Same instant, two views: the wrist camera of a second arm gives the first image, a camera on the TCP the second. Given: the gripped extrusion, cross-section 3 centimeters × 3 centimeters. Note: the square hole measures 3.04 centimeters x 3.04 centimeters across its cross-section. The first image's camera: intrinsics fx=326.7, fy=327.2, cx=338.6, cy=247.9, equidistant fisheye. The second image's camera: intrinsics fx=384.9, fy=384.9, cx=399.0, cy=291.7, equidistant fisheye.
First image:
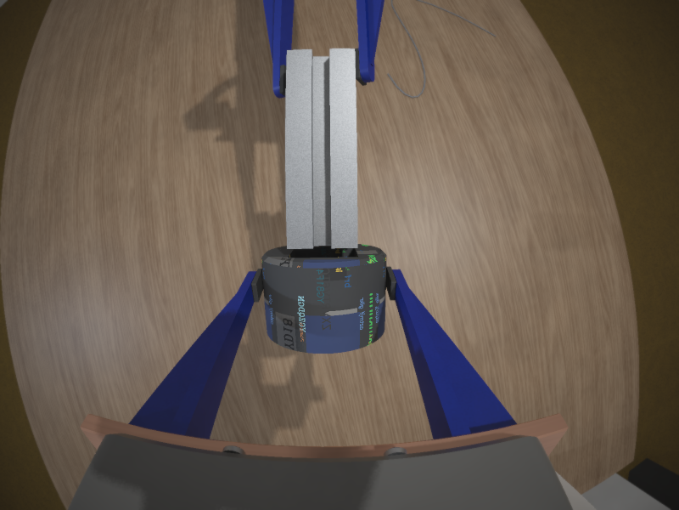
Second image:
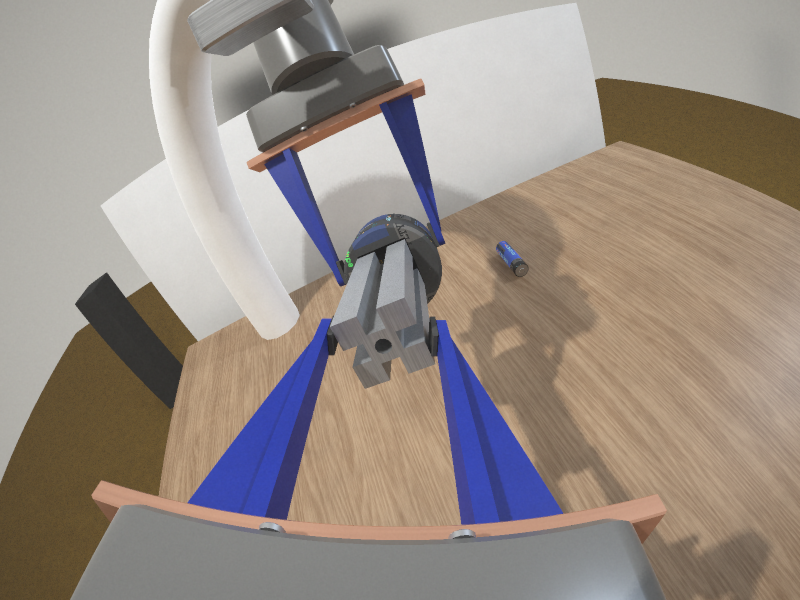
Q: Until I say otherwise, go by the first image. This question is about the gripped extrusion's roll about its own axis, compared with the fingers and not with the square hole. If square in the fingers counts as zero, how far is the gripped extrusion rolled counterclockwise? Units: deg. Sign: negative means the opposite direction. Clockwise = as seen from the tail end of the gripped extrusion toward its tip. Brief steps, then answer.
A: Across its tip, its midline runs from (291, 244) to (355, 243)
Square in the fingers, that would run from (295, 242) to (353, 245)
So it's rolled about 24° counterclockwise
So: 24
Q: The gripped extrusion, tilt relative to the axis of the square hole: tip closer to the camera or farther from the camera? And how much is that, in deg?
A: Closer, 1°
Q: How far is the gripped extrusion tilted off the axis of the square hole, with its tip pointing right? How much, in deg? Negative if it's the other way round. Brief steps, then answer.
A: Tip at (323, 243)
50 mm back along its center line: (322, 136)
If it were straight, that would be at (321, 136)
The difference has a component of 0.3 px right
At about 2.16 px/mm, that's 0.3 / 2.16 = 0.1 mm
Its tail end leans asin(0.1 / 50) = 0° that way
So: 0
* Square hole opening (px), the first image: (323, 251)
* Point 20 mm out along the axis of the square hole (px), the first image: (322, 208)
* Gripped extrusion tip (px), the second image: (391, 271)
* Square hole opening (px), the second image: (391, 270)
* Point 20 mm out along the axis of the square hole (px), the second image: (389, 281)
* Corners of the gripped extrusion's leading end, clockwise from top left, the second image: (357, 259), (404, 239), (424, 284), (378, 302)
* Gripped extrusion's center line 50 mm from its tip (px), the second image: (387, 305)
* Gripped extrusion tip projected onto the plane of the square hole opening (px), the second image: (391, 270)
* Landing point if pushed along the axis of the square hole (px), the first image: (323, 251)
